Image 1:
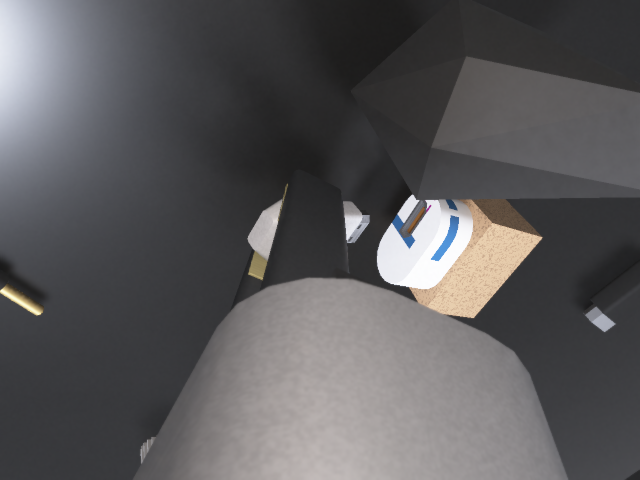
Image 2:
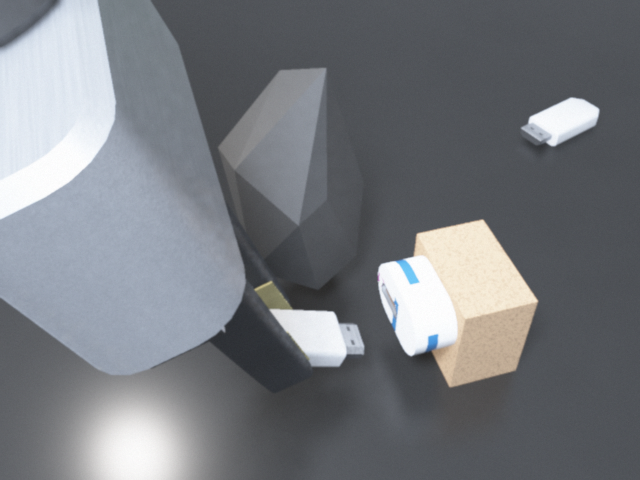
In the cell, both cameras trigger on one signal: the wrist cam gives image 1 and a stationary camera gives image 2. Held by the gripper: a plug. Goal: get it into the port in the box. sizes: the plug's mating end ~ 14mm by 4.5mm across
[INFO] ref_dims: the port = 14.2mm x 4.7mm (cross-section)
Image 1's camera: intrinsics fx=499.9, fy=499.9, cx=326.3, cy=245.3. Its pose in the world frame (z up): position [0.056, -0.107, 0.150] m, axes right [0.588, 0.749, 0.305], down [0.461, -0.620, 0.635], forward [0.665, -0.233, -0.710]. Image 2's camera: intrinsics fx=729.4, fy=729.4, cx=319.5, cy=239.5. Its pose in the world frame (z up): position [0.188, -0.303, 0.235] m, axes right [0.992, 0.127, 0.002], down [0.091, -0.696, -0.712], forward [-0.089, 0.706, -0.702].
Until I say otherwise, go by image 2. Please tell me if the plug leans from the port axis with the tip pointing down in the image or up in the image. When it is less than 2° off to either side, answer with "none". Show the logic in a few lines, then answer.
Tip at [358, 339]
20 mm back along its center line: [309, 338]
If it were straight, that would be at [306, 352]
The difference has a component of 13.0 px up in the image
At about 2.8 px/mm, that's 13.0 / 2.8 = 4.6 mm
Its tail end leans asin(4.6 / 20) = 13° that way, so its tip points down in the image
Final answer: down

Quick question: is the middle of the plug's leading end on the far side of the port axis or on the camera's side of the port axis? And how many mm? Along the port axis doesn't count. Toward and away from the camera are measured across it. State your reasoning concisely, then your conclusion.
Image 2: tip at [358, 339], port at [389, 299]
Image 1: tip at [358, 228], port at [414, 219]
Let g be the gap along the axis, d the offset away from image 2's camera, and s the offset downward in image 2
s ≈ 11.9 mm
In image 2 it looks 14.5 mm out along the axis: 0.96 g + 0.28 d - 0.01 s = 14.5
In image 1 it looks 8.1 mm across the axis (down is positive): -0.91 d + 0.42 s = 8.1
Solving: g = 16.2 mm, d = -3.4 mm
Final answer: 3.4 mm to the camera's side

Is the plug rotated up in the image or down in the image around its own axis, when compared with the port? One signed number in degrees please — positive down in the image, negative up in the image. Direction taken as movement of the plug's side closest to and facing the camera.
3

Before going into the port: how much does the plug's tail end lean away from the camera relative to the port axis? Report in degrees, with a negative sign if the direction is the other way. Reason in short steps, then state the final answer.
If it were straight, the plug would be seen about 77° from end-on
It's seen about 62° from end-on
Its tail end leans 77 - 62 = 15° towards the camera, so its tip points away from the camera
Final answer: -15

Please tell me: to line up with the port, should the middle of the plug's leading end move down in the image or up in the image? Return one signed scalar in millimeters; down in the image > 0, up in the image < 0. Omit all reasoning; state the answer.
-11.9

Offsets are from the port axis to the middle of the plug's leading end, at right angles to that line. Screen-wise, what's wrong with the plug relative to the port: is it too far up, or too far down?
It's too far down on the screen.
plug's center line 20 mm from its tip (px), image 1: [321, 229]
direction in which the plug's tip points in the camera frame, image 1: [0.67, -0.04, 0.74]
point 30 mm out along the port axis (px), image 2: [313, 316]
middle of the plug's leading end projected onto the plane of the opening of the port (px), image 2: [399, 329]
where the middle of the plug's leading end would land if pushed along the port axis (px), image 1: [393, 236]

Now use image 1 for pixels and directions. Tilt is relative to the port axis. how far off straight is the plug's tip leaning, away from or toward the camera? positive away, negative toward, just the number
+19°
